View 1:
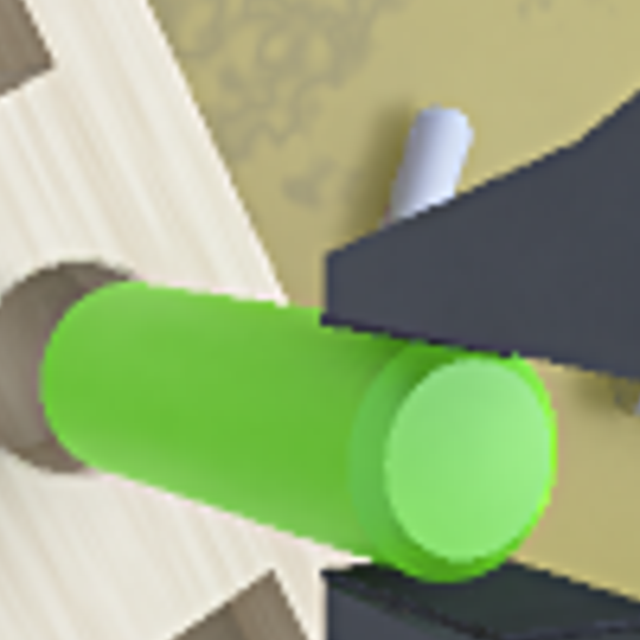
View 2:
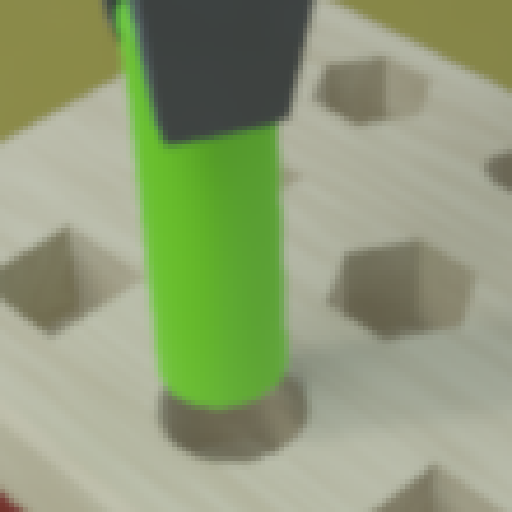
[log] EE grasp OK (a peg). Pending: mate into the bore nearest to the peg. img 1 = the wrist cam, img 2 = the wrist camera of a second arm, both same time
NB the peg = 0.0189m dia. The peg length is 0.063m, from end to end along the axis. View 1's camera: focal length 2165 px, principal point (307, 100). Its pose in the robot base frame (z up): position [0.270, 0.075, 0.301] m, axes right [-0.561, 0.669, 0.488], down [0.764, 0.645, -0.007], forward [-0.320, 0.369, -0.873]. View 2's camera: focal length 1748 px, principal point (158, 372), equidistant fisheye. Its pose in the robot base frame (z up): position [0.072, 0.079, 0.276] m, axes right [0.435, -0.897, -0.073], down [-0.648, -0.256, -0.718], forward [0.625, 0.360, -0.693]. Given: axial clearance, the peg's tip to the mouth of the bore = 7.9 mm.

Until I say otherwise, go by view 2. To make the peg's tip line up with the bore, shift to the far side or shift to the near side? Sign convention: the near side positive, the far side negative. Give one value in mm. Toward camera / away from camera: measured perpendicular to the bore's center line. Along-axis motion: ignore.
-0.3

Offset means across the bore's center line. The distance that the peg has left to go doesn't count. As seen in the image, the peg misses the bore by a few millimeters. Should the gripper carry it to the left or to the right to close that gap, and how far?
To the right, 1.3 mm

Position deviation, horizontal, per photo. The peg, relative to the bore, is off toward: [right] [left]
Left

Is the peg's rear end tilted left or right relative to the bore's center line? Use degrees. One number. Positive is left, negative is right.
0
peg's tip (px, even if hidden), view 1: (121, 375)
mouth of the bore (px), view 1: (77, 367)
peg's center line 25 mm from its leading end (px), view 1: (237, 403)
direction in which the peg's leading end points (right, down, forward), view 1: [-0.49, 0.01, 0.87]
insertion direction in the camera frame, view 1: [-0.49, 0.01, 0.87]
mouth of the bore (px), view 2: (234, 405)
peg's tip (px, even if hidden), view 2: (222, 369)
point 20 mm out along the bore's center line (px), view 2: (228, 304)
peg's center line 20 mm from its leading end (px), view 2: (215, 263)
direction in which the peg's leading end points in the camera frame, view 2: [0.08, 0.71, 0.69]
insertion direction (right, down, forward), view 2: [0.07, 0.72, 0.69]
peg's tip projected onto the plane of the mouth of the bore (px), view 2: (225, 407)
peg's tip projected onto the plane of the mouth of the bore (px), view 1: (89, 367)
